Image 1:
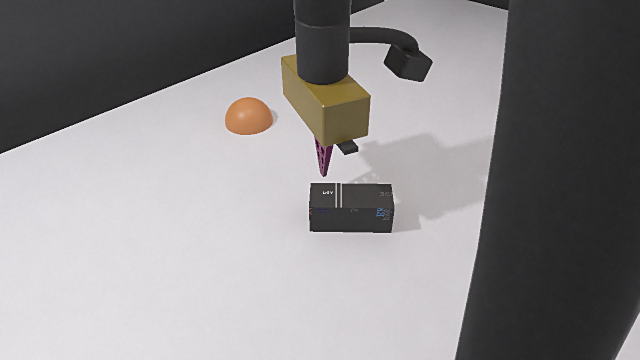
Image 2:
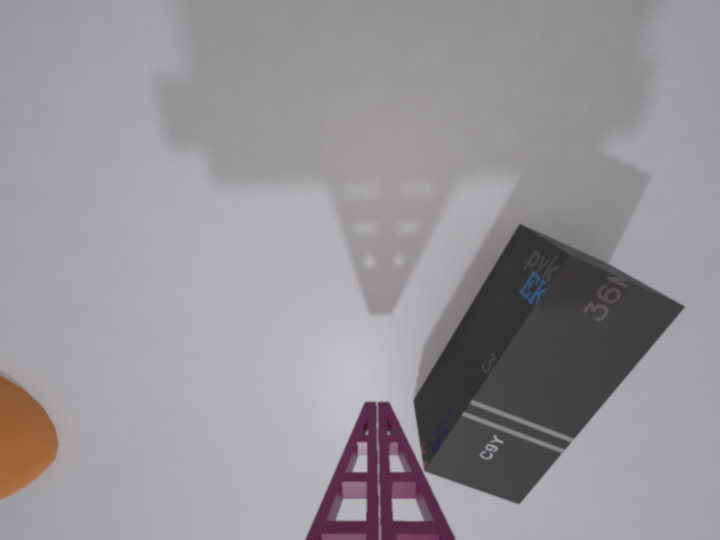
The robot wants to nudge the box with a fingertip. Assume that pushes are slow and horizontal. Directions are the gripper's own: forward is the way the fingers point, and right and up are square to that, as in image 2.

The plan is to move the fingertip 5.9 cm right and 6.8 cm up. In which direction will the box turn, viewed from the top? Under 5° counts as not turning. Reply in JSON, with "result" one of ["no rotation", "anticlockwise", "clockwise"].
{"result": "no rotation"}

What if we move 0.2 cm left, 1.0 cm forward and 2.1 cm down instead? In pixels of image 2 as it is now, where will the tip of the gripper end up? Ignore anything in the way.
[373, 433]
